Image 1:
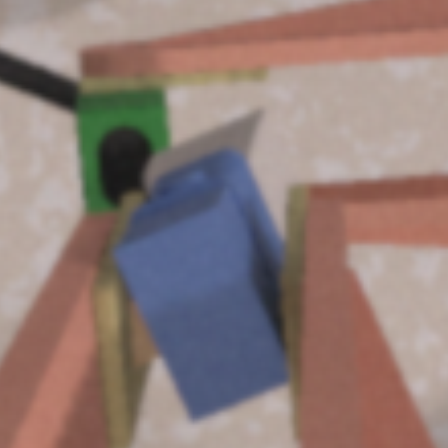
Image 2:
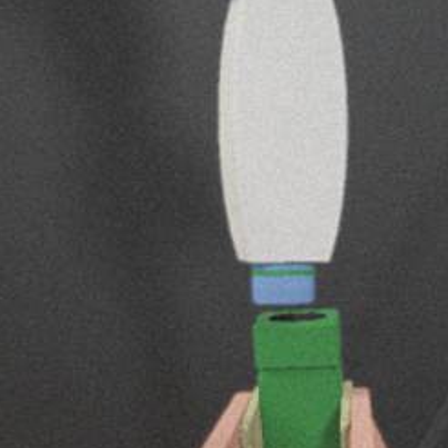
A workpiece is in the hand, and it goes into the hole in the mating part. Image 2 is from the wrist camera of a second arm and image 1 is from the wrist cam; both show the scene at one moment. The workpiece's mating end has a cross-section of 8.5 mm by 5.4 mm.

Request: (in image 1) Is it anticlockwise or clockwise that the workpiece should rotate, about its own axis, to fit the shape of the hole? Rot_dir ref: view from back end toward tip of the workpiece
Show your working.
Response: Across its tip, its midline runs from (228, 183) to (274, 163)
Matched to the hole, that would run from (226, 175) to (276, 172)
So it's rolled about 20° anticlockwise
Answer: clockwise
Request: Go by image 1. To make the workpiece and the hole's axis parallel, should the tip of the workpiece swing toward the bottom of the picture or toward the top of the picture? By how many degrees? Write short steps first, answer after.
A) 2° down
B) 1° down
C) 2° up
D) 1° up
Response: Tip at (251, 173)
50 mm back along its center line: (219, 272)
If it were straight, that would be at (298, 299)
The difference has a component of 27.6 px toward the top of the picture
At about 13.32 px/mm, that's 27.6 / 13.32 = 2.1 mm
Its back end leans asin(2.1 / 50) = 2° that way, so its tip points toward the bottom of the picture
Answer: C
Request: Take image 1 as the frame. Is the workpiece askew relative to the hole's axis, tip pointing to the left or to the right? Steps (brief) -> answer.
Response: Tip at (251, 173)
50 mm back along its center line: (219, 272)
If it were straight, that would be at (298, 299)
The difference has a component of 79.1 px to the left
At about 13.72 px/mm, that's 79.1 / 13.72 = 5.8 mm
Its back end leans asin(5.8 / 50) = 7° that way, so its tip points to the right
Answer: right
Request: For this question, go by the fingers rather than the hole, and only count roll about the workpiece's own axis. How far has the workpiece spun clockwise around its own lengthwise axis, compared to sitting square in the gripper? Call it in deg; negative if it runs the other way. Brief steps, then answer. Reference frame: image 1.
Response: Across its tip, its midline runs from (228, 183) to (274, 163)
Square in the fingers, that would run from (226, 175) to (276, 172)
So it's rolled about 20° anticlockwise
Answer: -20
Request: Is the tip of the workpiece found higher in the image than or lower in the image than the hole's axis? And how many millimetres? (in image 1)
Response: higher, 0.2 mm
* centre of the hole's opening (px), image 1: (126, 168)
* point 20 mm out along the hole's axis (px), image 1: (125, 207)
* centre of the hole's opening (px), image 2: (297, 317)
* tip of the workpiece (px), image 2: (283, 301)
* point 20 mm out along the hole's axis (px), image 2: (287, 184)
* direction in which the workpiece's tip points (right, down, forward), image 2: [0.00, 0.98, 0.22]
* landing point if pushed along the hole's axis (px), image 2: (286, 338)
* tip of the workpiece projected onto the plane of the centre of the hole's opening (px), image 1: (247, 164)
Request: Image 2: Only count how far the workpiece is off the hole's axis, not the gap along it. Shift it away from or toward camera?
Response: Away
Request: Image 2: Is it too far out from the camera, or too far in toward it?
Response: Too far in toward the camera, 12.5 mm.
